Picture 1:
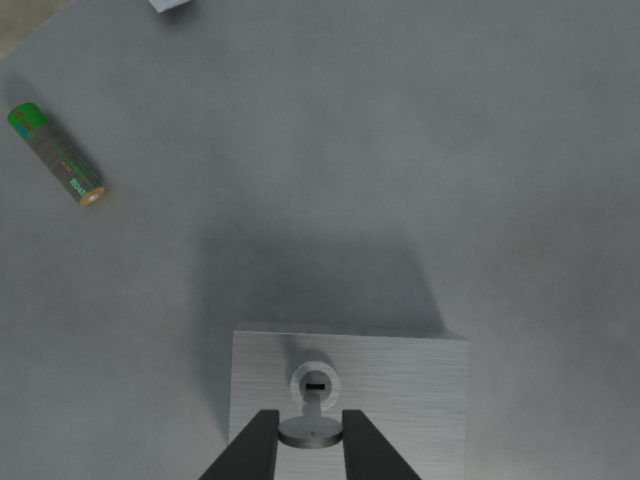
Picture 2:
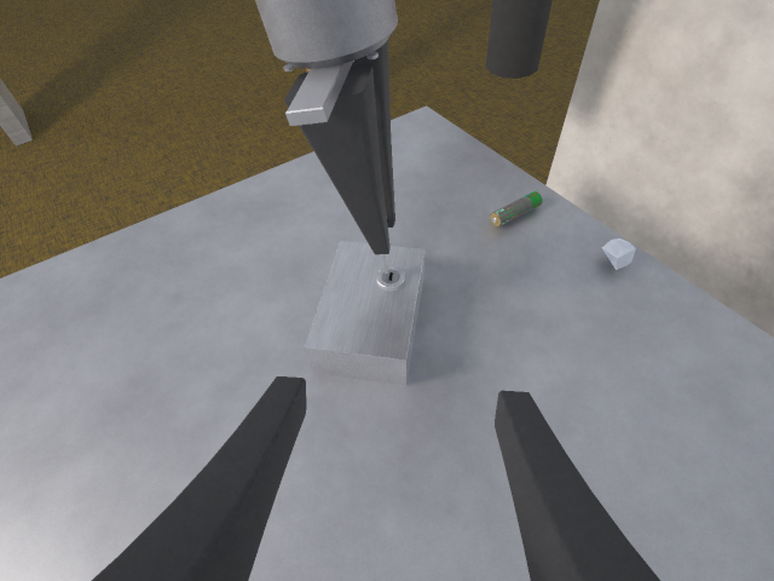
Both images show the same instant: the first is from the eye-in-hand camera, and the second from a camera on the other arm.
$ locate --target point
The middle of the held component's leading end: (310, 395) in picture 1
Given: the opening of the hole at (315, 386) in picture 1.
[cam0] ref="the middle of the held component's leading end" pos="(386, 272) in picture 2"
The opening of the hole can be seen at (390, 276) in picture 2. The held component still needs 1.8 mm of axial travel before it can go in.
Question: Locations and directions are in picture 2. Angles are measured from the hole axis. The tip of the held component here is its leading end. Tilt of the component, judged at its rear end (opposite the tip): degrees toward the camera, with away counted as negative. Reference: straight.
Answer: -2°
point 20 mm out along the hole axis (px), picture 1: (317, 400)
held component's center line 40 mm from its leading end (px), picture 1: (310, 432)
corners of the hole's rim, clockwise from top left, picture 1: (306, 383), (324, 384), (324, 389), (306, 389)
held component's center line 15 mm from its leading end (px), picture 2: (385, 257)
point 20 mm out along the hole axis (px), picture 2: (389, 257)
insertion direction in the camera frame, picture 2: [0.04, 0.63, 0.78]
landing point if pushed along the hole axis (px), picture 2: (387, 274)
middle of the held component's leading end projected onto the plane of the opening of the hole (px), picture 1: (310, 394)
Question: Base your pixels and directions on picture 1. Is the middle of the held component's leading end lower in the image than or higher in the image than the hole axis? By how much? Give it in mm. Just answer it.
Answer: lower, 3.0 mm
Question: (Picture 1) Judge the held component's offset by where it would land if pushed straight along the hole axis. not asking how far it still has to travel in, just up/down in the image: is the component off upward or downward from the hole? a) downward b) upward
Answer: a
